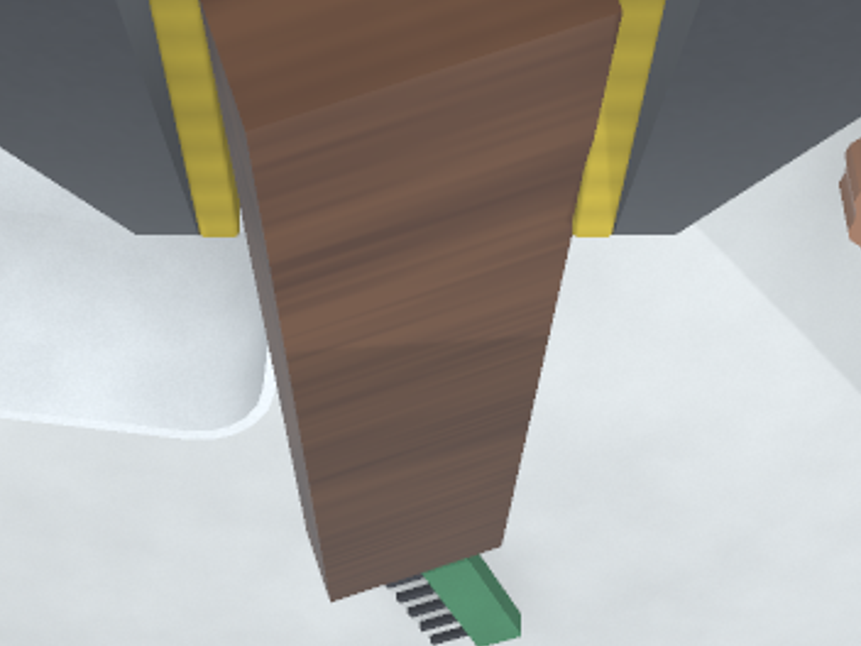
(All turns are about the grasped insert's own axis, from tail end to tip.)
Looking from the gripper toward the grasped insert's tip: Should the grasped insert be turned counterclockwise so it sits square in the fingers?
No
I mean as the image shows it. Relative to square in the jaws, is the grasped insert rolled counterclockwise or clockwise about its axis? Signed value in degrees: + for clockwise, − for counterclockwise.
-19
